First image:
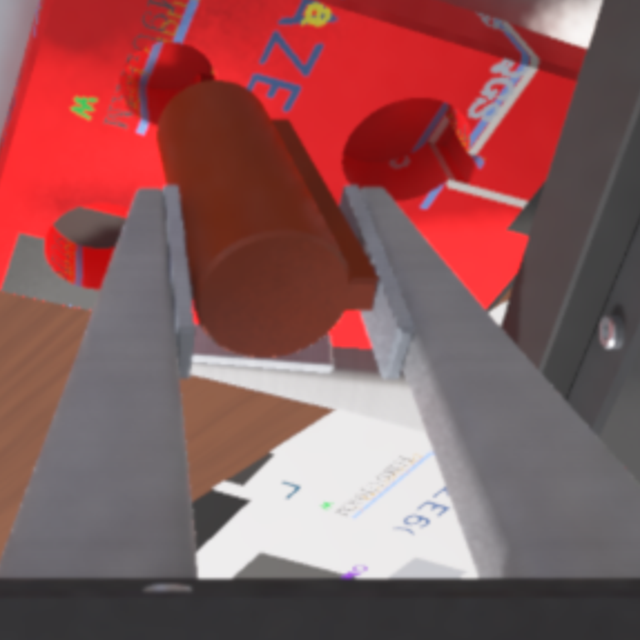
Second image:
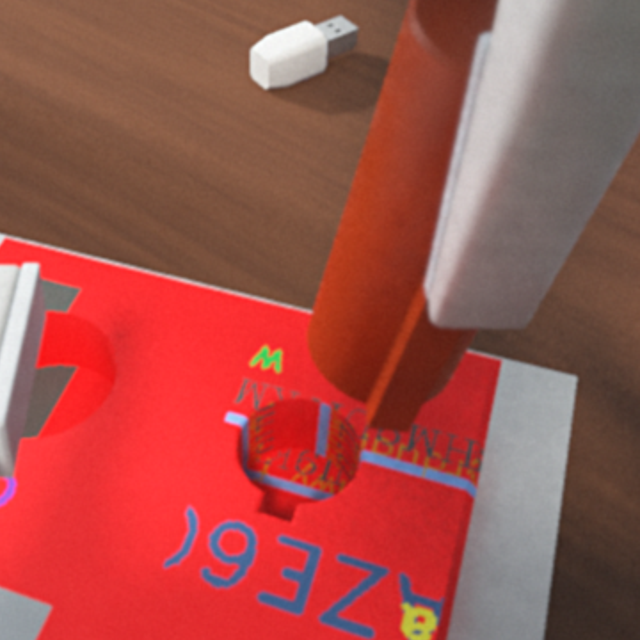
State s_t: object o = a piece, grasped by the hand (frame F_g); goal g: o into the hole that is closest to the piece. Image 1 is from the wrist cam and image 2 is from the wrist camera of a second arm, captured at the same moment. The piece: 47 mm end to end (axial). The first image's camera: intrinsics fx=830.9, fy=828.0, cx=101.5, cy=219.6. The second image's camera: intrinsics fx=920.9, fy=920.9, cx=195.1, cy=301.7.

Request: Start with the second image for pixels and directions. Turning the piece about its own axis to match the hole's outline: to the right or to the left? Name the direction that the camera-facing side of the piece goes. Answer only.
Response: Left
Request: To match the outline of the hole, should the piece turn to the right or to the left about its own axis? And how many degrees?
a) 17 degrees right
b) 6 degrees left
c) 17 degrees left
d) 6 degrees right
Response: c
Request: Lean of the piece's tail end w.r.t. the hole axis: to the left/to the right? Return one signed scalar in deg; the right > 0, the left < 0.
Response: 8
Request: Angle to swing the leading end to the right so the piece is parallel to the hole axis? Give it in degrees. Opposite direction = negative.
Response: 8
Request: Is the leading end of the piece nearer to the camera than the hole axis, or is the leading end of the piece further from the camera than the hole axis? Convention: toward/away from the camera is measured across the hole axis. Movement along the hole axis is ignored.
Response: Nearer
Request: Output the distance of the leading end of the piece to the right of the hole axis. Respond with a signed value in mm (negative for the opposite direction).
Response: 9.3
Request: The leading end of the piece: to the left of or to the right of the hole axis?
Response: Right
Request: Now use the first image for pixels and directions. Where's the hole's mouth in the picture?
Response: x=168, y=86
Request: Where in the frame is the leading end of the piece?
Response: x=212, y=131
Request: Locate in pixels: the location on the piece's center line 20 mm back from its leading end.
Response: x=233, y=189
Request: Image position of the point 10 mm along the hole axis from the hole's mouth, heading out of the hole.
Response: x=171, y=112
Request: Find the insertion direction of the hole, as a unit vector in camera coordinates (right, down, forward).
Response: [0.00, -0.63, 0.78]
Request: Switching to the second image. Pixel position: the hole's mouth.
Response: x=298, y=446
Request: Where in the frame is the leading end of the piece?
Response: x=379, y=348
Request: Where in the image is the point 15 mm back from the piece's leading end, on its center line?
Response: x=412, y=269
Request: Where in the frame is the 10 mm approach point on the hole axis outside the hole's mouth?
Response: x=301, y=408
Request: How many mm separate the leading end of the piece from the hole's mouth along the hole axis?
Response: 30.4 mm
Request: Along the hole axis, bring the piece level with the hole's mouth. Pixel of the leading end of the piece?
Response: x=357, y=476
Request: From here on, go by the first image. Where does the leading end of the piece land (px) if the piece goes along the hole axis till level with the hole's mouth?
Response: x=196, y=46
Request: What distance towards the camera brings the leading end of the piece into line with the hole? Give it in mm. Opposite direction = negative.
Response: -7.6
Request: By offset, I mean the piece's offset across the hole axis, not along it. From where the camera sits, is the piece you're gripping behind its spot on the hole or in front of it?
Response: In front
